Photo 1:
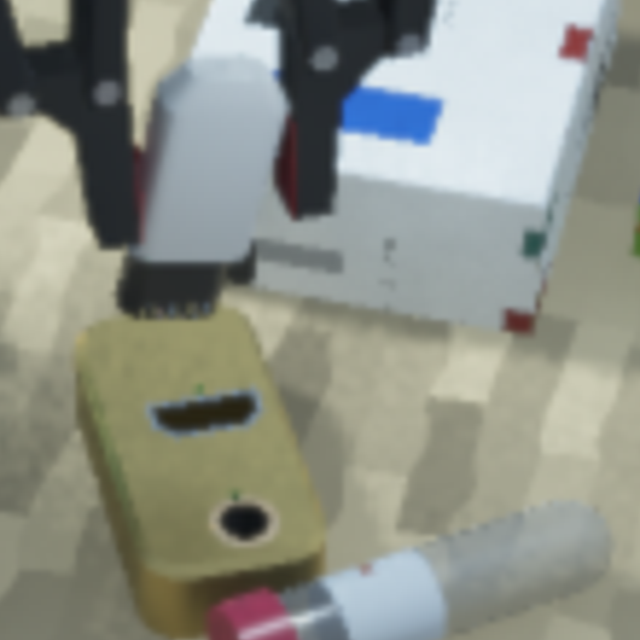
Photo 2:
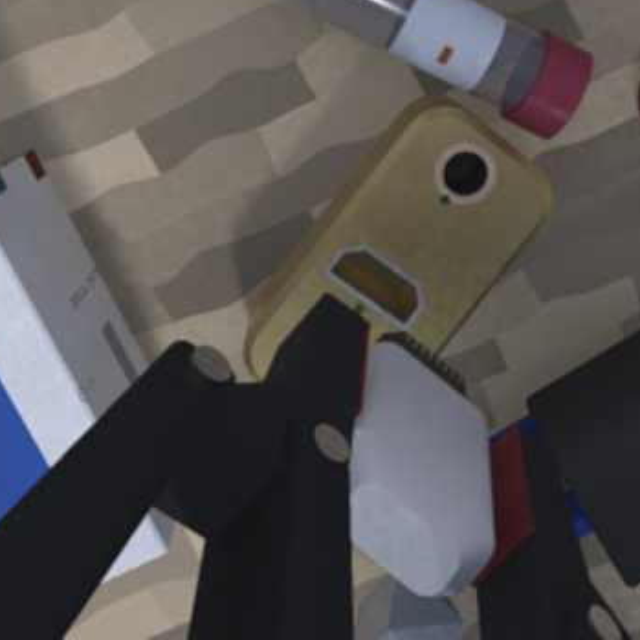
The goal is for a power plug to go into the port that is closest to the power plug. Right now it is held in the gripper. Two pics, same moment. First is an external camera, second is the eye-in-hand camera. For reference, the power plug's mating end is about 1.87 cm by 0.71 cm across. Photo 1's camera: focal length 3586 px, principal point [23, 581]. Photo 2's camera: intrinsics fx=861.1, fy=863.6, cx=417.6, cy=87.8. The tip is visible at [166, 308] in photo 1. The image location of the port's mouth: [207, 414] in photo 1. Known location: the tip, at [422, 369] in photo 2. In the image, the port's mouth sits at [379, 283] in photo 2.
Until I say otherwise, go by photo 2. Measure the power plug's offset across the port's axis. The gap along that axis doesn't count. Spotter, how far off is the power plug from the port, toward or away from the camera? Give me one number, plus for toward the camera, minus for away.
-7 mm
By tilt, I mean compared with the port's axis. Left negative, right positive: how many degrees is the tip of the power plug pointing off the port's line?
8°
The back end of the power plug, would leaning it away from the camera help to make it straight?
Yes
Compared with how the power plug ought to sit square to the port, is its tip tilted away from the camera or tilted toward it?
Away from the camera
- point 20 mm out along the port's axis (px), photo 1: [208, 337]
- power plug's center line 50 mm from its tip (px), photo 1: [224, 88]
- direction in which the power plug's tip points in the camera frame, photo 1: [-0.17, 0.71, 0.68]
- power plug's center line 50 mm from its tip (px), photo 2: [401, 519]
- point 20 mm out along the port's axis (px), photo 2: [387, 322]
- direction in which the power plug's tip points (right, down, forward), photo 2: [0.05, -0.02, 1.00]
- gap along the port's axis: 28 mm
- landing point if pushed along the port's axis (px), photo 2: [405, 307]
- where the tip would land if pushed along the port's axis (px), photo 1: [166, 418]
